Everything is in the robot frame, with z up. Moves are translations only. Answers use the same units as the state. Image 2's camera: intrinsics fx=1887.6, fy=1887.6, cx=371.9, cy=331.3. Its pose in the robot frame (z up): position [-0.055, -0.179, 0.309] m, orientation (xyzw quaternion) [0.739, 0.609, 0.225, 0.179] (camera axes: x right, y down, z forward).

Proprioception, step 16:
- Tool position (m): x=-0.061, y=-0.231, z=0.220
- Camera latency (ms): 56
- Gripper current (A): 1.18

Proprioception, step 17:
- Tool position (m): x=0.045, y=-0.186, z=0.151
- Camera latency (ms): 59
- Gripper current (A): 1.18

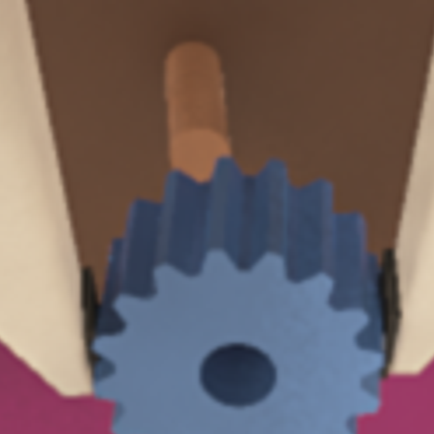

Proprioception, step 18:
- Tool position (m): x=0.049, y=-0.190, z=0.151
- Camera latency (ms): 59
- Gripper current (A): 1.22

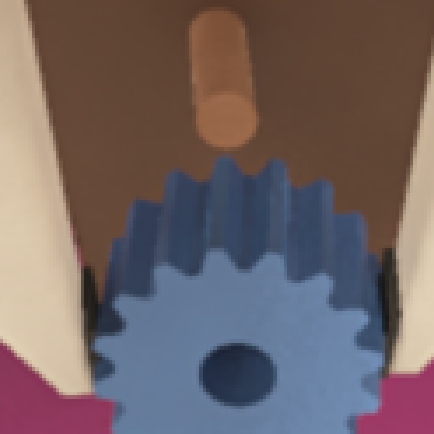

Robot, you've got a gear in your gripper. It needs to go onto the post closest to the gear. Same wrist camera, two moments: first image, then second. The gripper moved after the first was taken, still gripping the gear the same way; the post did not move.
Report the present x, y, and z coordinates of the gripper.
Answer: x=0.049, y=-0.190, z=0.151
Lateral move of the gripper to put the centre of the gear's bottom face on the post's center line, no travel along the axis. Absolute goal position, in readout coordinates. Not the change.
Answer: x=0.048, y=-0.190, z=0.151
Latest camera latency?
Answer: 59 ms
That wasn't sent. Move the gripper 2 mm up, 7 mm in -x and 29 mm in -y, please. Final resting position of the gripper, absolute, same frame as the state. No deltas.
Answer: x=0.042, y=-0.219, z=0.153
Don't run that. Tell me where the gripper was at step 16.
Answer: x=-0.061, y=-0.231, z=0.220
